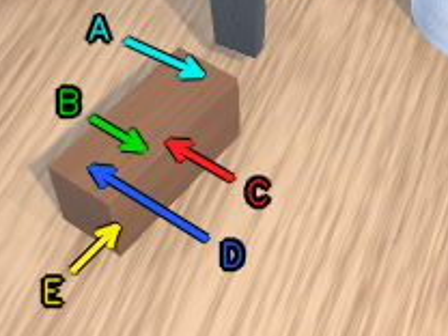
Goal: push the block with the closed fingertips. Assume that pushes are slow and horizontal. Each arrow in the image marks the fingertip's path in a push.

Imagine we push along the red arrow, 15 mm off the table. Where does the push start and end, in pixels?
From (230, 178) to (170, 142)

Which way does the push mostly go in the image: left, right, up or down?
left

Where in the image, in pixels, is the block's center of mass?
(150, 149)

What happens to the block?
It slides, and turns counterclockwise by about 25° (seen from above).
